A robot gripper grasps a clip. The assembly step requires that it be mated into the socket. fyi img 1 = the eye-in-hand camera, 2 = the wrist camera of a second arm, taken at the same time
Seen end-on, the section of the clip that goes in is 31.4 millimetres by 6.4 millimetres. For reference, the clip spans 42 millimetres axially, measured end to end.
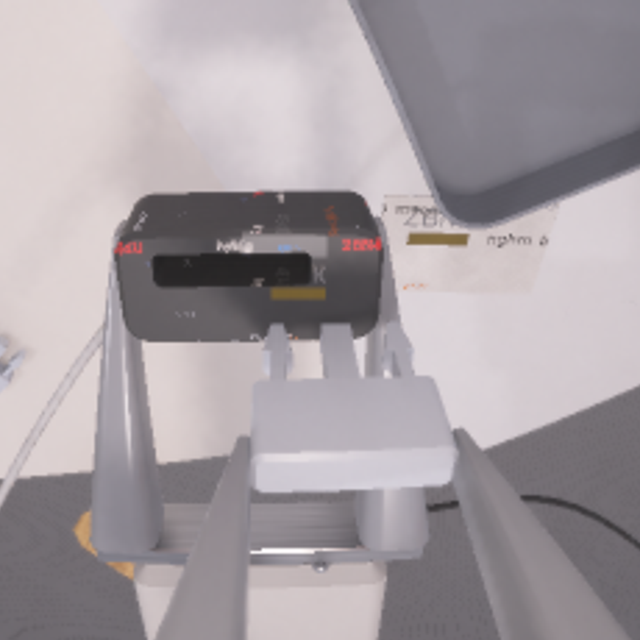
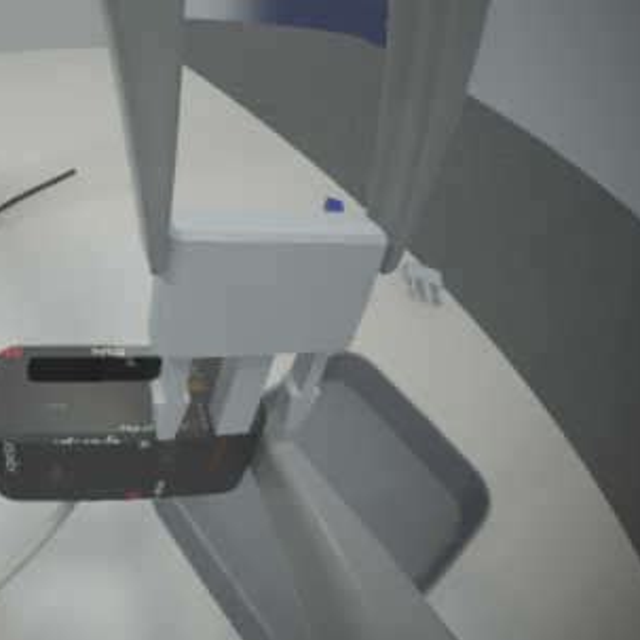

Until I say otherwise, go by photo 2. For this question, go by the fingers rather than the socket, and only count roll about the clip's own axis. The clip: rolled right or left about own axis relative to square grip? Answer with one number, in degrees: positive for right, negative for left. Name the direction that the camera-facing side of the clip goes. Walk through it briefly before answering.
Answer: Across its leading end, its midline runs from x=154, y=426 to x=293, y=417
Square in the fingers, that would run from x=154, y=426 to x=293, y=417
So it's rolled about 0°
Answer: 0

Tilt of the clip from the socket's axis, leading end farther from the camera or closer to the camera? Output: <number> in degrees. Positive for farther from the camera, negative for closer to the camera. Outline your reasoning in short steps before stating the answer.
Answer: If it were straight, the clip would be seen about 44° from end-on
It's seen about 44° from end-on
Its tail end leans 44 - 44 = 0°
Answer: 0

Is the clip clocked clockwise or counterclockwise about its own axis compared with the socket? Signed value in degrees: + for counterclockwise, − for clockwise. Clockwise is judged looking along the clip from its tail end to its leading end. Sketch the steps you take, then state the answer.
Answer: Across its leading end, its midline runs from x=154, y=426 to x=293, y=417
Matched to the socket, that would run from x=154, y=426 to x=293, y=417
So it's rolled about 0°
Answer: 0

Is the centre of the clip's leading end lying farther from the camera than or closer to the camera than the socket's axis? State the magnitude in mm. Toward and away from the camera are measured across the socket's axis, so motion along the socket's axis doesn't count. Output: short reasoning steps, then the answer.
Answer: Photo 2: leading end at x=227, y=422, socket at x=107, y=368
Photo 1: leading end at x=334, y=335, socket at x=231, y=270
Let g be the gap along the axis, d the offset away from photo 2's camera, and s the offset to the right in photo 2
s ≈ 25.6 mm
In photo 2 it looks -8.9 mm out along the axis: 0.74 g + 0.66 d - 0.11 s = -8.9
In photo 1 it looks 12.1 mm out along the axis: 0.48 g - 0.86 d + 0.16 s = 12.1
Solving: g = 0.1 mm, d = -9.3 mm
Answer: 9.3 mm closer

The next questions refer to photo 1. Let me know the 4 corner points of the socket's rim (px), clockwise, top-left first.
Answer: x=150, y=254, x=312, y=252, x=311, y=285, x=154, y=287

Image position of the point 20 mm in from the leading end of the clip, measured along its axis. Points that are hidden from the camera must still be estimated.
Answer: x=343, y=393

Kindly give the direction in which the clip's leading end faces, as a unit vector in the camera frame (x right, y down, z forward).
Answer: [-0.02, -0.49, 0.87]

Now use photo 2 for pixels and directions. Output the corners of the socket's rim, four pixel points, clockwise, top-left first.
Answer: x=28, y=356, x=180, y=354, x=188, y=379, x=26, y=381

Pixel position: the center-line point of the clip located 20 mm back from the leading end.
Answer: x=252, y=340

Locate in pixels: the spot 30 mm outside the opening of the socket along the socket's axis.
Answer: x=116, y=239

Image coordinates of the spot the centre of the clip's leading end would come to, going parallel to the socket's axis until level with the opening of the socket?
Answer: x=227, y=423

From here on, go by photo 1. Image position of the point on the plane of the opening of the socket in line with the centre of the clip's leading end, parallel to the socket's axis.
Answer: x=334, y=335

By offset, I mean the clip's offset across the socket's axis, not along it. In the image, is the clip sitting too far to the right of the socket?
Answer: Yes

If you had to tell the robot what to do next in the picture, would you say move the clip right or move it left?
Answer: I'd say move it left.
